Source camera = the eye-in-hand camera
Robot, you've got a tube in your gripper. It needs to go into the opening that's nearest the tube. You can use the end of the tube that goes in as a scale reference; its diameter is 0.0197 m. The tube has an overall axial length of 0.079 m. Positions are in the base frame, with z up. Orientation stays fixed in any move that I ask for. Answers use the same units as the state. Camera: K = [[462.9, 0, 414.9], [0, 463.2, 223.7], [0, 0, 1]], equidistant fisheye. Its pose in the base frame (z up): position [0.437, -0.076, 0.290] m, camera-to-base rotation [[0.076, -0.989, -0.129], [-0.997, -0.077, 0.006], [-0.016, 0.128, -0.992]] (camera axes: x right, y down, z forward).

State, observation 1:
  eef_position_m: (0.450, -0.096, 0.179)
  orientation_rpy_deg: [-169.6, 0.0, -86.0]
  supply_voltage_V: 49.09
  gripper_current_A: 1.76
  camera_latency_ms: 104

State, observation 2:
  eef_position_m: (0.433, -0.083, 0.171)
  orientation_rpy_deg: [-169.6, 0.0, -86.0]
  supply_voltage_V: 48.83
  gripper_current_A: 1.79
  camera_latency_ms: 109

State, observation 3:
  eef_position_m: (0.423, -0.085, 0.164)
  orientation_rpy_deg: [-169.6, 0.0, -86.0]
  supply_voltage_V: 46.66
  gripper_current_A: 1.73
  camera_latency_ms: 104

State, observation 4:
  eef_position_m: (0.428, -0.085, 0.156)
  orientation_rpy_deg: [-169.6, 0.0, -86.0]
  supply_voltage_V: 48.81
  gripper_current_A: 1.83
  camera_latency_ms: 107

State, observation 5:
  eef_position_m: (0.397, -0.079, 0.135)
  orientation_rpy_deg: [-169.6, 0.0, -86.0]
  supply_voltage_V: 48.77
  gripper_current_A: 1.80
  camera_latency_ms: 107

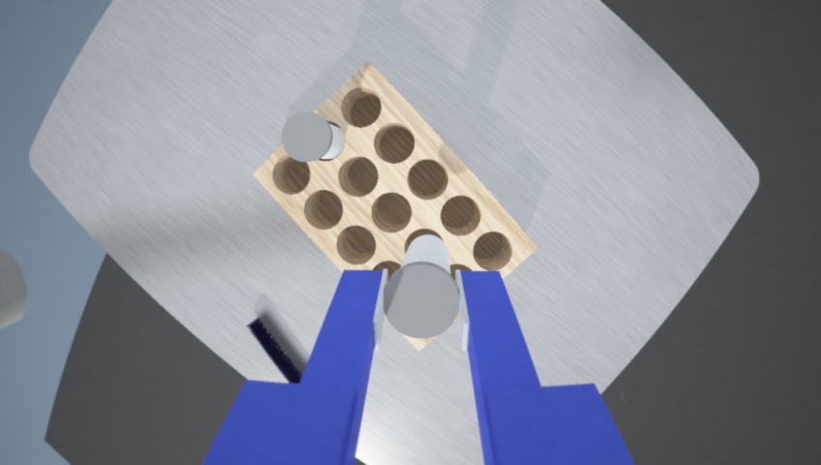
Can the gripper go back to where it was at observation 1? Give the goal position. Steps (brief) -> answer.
Now at (0.397, -0.079, 0.135)
Move by (0.053, -0.017, 0.044)
x: 0.397 + 0.053 = 0.450
y: -0.079 - 0.017 = -0.096
z: 0.135 + 0.044 = 0.179
So: (0.450, -0.096, 0.179)
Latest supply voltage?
48.77 V
